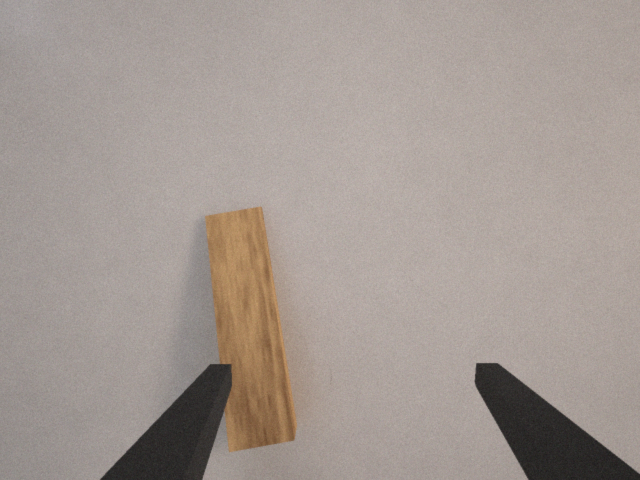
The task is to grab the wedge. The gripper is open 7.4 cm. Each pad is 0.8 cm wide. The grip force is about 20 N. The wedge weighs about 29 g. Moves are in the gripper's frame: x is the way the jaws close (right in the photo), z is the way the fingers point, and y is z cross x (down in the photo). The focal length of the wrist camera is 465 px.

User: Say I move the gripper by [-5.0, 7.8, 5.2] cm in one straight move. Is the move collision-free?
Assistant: Yes
